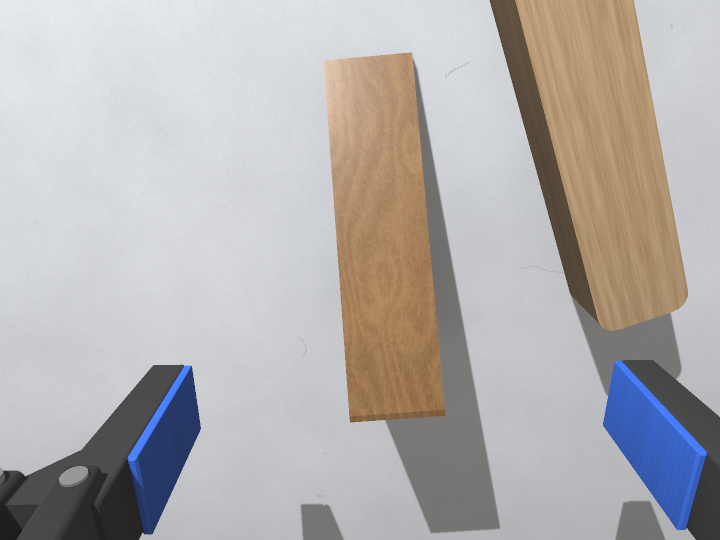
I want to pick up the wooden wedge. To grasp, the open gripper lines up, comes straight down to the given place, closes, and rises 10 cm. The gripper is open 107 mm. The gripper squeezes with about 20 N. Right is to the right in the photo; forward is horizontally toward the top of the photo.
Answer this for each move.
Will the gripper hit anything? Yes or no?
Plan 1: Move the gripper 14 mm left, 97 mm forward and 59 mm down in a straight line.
Yes
